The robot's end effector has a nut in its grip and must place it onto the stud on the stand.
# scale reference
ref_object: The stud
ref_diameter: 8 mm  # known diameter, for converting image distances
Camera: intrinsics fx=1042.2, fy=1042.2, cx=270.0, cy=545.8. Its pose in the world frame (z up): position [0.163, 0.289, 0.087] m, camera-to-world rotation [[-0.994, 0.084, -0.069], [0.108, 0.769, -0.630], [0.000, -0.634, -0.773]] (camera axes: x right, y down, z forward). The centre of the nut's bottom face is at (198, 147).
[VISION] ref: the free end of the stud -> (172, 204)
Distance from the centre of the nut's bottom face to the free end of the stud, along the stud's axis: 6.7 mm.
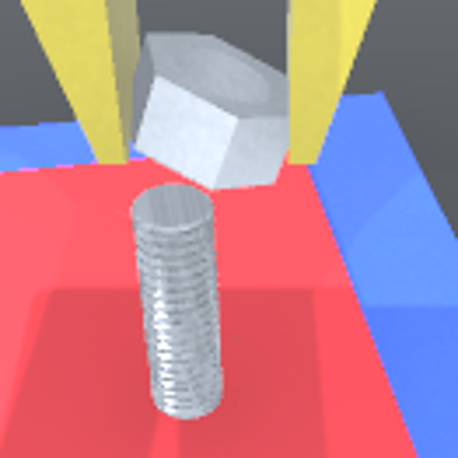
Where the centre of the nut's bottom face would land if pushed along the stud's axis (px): (202, 213)
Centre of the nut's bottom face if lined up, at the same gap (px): (166, 138)
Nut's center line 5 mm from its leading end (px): (217, 94)
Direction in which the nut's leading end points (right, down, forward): [-0.36, 0.64, 0.68]
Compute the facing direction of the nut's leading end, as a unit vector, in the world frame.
[0.36, 0.03, -0.93]
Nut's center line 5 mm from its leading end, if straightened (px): (195, 92)
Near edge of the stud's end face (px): (173, 228)
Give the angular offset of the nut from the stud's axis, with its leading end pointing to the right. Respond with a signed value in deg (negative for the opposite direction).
-21.2
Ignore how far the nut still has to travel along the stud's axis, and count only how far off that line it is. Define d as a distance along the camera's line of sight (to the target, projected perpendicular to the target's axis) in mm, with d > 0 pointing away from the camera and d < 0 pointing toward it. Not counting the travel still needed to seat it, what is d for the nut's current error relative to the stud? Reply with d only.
-1.7
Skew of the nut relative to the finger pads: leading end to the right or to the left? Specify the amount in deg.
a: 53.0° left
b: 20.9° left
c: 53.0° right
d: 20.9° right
b
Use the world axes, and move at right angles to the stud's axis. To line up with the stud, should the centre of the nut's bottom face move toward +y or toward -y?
-y
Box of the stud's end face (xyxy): [131, 182, 212, 228]
